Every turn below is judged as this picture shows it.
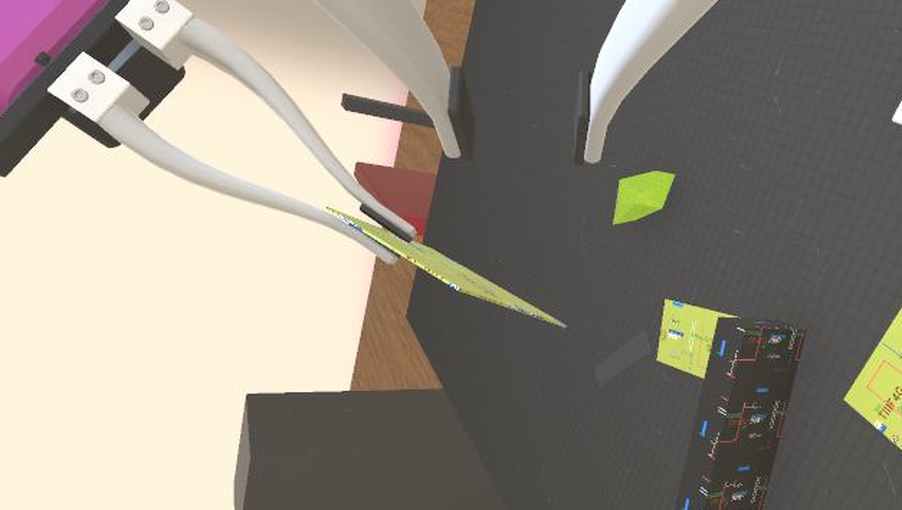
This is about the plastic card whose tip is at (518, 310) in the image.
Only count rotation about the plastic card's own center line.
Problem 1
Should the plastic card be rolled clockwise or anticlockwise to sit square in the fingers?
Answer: clockwise
